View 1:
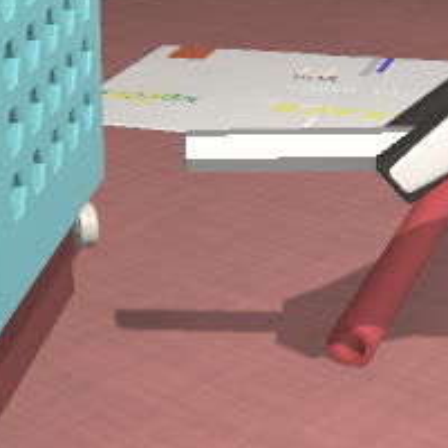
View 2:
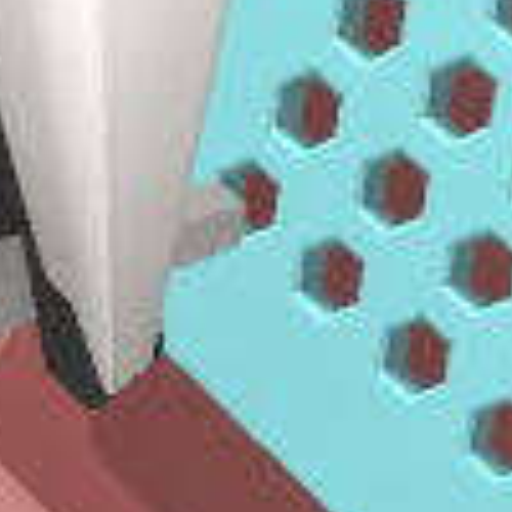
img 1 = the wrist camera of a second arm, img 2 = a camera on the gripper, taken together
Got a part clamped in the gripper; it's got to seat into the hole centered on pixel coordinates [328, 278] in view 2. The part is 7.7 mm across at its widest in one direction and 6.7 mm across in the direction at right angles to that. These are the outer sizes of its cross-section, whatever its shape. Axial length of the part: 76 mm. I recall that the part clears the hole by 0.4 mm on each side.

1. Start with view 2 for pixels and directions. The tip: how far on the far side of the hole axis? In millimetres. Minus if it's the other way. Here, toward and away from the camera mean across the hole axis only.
-1.7
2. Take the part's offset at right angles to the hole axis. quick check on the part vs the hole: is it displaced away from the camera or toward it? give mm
toward the camera, 1.7 mm
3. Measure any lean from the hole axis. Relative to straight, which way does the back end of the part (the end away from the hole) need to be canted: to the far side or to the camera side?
Far side
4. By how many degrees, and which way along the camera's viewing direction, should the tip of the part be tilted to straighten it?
7° toward the camera
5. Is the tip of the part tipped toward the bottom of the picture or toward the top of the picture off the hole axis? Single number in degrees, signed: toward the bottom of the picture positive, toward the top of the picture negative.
-6
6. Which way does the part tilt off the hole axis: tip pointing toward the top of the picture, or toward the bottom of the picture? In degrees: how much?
Up, 6 degrees
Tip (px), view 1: (184, 151)
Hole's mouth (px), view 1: (38, 170)
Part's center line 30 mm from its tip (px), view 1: (363, 149)
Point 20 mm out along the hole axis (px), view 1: (144, 176)
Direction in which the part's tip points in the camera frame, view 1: [-0.97, 0.01, 0.23]
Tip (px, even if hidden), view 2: (213, 218)
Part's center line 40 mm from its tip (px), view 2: (34, 276)
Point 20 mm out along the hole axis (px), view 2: (242, 288)
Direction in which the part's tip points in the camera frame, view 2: [0.37, -0.30, 0.88]
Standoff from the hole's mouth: 28.0 mm
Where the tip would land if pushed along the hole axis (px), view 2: (336, 211)
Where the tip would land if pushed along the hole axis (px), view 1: (31, 145)
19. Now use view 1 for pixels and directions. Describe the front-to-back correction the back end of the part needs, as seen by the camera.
Leaning toward the camera
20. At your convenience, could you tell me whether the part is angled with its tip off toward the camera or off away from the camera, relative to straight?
Toward
